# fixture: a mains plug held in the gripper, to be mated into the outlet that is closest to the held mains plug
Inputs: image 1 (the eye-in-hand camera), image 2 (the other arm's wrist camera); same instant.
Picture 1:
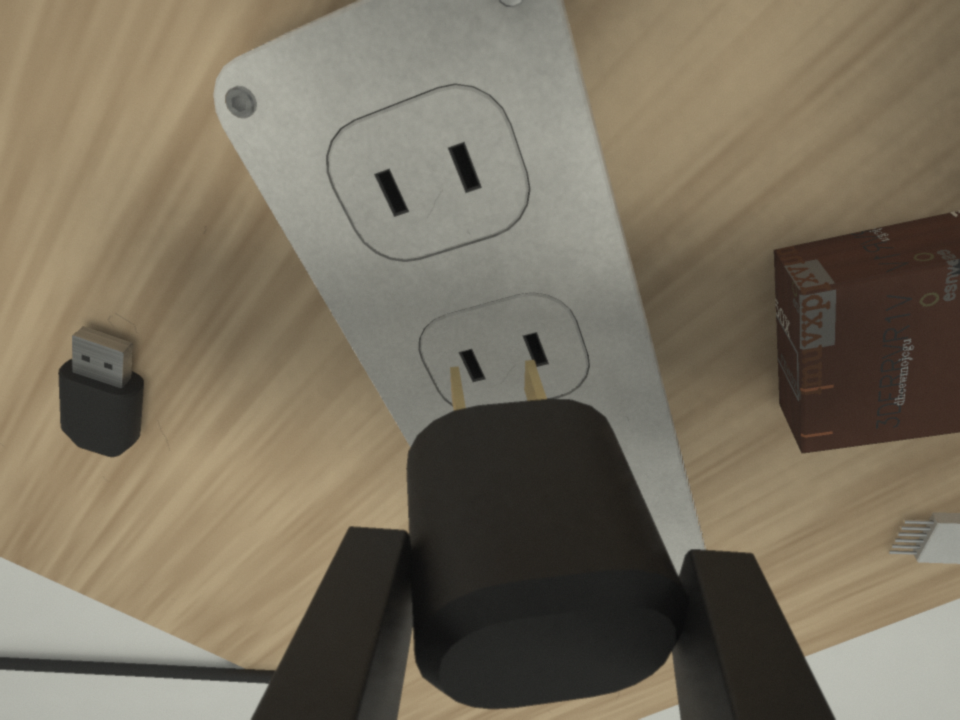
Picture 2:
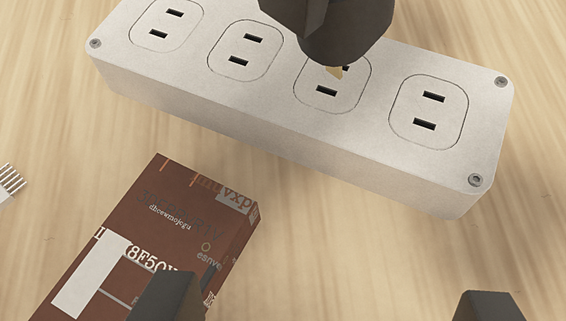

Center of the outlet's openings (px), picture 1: (503, 358)
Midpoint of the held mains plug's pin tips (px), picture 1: (491, 377)
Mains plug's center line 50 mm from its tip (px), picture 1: (558, 659)
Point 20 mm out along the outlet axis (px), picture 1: (496, 430)
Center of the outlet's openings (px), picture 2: (332, 78)
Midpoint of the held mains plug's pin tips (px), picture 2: (346, 61)
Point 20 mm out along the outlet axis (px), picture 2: (337, 38)
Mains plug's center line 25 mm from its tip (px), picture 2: (344, 14)
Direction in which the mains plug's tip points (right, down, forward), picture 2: [0.17, 0.32, 0.93]
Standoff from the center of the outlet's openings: 1.08 cm
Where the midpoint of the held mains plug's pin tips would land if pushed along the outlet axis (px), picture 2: (343, 81)
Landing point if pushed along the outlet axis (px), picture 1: (496, 341)
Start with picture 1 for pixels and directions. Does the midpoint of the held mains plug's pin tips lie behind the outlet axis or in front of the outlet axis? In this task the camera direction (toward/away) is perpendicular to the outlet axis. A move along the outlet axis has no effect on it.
In front
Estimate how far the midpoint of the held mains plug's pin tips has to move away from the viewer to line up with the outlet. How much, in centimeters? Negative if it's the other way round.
0.37
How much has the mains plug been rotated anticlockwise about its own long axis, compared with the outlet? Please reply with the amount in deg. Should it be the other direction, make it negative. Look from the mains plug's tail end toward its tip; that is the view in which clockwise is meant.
-20
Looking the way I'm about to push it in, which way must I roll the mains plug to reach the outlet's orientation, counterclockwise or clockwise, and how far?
Counterclockwise, 20°.
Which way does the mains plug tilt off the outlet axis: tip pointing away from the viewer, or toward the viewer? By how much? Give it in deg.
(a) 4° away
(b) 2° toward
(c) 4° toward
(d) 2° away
d
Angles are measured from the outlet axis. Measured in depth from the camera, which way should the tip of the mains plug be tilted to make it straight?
Toward the camera
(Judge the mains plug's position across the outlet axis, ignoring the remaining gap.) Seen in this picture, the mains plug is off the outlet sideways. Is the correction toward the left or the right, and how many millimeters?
Toward the right, 1.7 mm
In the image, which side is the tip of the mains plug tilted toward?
Left
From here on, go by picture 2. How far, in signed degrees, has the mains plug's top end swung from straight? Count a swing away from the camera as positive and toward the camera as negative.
-11°
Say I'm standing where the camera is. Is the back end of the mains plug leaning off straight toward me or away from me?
Toward
